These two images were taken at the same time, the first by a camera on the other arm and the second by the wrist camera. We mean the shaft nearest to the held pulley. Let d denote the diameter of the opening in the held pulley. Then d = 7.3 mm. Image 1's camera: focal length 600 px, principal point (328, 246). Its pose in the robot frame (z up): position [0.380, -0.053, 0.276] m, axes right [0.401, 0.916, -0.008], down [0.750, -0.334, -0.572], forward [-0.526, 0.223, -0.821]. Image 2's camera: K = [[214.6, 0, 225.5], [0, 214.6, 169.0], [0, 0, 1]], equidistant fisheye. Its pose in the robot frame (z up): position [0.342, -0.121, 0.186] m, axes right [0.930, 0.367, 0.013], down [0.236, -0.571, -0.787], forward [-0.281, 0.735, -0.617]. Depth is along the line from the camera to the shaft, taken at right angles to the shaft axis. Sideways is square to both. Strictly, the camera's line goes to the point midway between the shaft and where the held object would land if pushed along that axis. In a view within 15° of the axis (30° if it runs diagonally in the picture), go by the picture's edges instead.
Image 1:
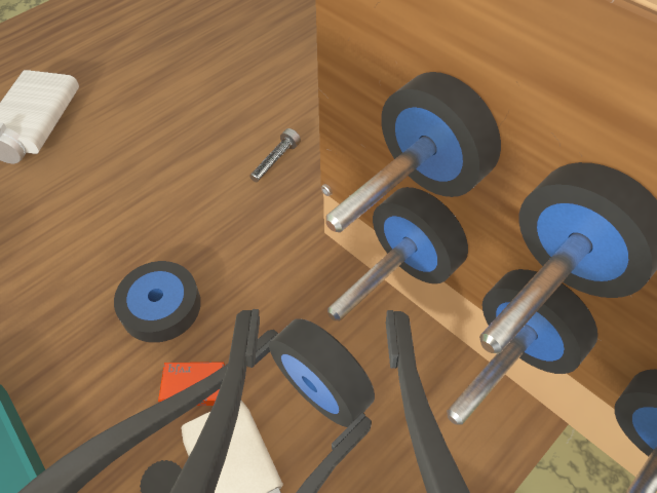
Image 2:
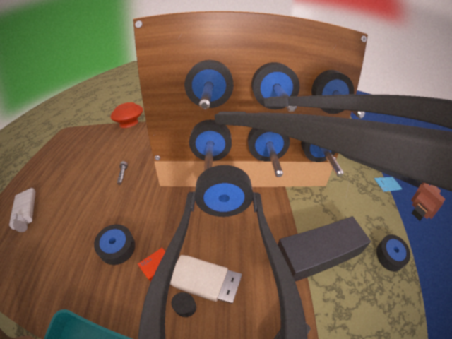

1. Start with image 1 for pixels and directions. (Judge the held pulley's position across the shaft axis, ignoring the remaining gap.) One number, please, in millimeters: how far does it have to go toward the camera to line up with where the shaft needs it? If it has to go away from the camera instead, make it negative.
-3 mm
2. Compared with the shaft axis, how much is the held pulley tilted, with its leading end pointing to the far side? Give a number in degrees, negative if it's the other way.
0
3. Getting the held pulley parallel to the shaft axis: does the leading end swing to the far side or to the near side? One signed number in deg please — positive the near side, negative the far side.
0
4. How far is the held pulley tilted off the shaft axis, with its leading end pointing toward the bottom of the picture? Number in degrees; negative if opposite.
-1
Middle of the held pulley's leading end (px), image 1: (333, 360)
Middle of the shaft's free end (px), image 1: (331, 316)
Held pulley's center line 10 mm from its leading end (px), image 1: (313, 380)
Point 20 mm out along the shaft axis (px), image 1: (291, 353)
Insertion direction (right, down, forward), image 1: [0.70, -0.59, 0.40]
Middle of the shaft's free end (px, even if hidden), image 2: (207, 175)
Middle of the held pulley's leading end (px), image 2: (223, 186)
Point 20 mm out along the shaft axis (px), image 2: (205, 194)
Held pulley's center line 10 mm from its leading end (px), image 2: (224, 196)
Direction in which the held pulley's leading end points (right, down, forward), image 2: [-0.04, -0.62, 0.79]
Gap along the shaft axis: 12 mm
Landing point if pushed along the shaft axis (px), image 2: (223, 175)
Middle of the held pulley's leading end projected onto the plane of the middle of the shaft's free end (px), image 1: (355, 338)
